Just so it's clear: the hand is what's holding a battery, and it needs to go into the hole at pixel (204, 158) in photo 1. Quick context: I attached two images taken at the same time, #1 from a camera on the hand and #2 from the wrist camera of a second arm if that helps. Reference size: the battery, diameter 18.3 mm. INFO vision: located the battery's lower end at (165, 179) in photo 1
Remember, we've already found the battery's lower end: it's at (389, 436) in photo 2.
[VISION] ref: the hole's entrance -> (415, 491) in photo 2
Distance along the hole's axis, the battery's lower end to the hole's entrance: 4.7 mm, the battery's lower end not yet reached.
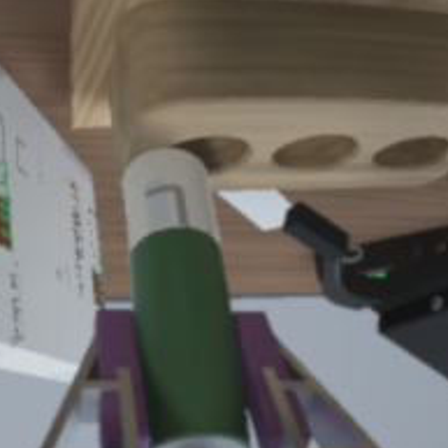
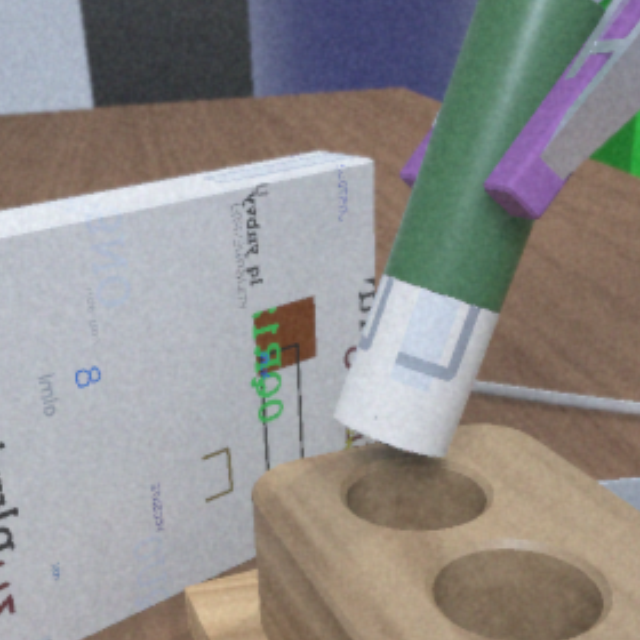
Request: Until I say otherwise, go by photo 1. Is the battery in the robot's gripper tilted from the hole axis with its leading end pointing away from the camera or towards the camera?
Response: away
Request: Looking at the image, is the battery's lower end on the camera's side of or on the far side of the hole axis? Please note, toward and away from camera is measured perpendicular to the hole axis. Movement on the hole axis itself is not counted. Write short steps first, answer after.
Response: Photo 1: leading end at (165, 179), hole at (204, 158)
Photo 2: leading end at (389, 436), hole at (415, 491)
Let g be the gap along the axis, d the offset away from photo 1's camera, and s the offset to the right in photo 1
s ≈ -9.2 mm
In photo 1 it looks 3.2 mm out along the axis: 0.92 g + 0.39 d + 0.01 s = 3.2
In photo 2 it looks -4.2 mm across the axis (right is positive): -0.75 d + 0.66 s = -4.2
Solving: g = 4.6 mm, d = -2.5 mm
So: camera's side
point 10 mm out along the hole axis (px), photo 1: (210, 199)
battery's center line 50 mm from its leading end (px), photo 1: (189, 378)
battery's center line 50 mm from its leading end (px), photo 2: (507, 110)
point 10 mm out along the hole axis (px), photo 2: (416, 429)
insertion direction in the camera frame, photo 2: [0.05, 0.89, 0.45]
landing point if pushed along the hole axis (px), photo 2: (389, 464)
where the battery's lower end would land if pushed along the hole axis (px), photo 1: (162, 159)
